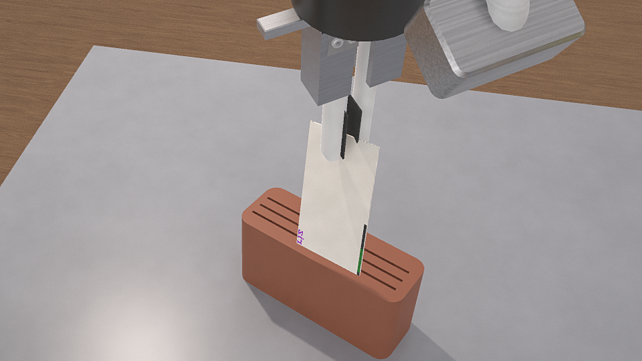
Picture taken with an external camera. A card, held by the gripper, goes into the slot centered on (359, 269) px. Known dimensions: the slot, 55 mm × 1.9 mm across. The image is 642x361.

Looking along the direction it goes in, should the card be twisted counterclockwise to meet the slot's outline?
Yes.
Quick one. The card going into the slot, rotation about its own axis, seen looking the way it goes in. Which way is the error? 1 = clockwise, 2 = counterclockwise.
1
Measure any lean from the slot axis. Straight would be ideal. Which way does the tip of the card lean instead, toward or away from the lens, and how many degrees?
Toward the lens, 20°
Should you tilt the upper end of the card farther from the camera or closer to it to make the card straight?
closer
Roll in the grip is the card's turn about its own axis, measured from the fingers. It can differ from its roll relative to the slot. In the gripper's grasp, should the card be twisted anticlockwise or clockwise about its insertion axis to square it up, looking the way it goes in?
Clockwise
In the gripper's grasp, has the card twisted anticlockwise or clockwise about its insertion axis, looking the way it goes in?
Anticlockwise
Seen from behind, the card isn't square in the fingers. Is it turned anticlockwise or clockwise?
anticlockwise
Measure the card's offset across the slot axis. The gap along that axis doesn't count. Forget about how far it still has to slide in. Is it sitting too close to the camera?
Yes
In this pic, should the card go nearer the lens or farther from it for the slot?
Farther
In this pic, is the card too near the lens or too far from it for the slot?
Too near
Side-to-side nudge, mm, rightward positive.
22 mm
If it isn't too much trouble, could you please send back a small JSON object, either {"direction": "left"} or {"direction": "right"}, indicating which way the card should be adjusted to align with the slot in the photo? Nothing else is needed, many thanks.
{"direction": "right"}
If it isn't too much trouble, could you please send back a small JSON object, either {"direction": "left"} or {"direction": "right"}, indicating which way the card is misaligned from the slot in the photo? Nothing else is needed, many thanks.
{"direction": "left"}
